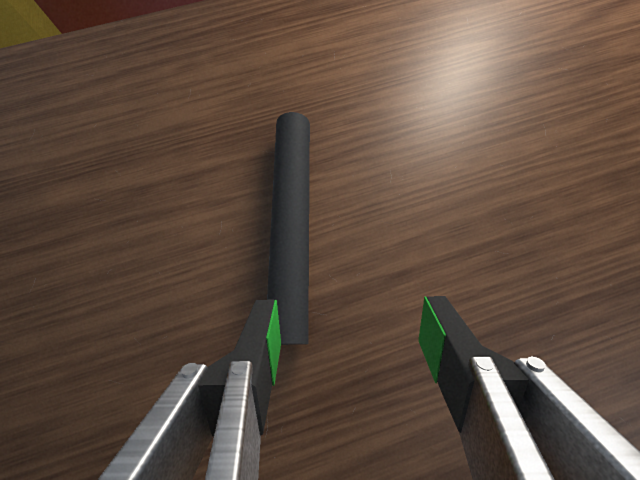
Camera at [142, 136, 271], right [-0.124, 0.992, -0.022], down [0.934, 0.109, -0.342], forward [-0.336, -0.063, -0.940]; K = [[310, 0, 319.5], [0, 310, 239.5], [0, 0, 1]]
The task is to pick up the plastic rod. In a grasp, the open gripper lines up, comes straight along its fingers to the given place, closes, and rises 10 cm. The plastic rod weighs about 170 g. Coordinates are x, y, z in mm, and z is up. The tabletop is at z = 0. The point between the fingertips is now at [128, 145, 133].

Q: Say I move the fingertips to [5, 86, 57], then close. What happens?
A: The fingers miss it, and close on air.
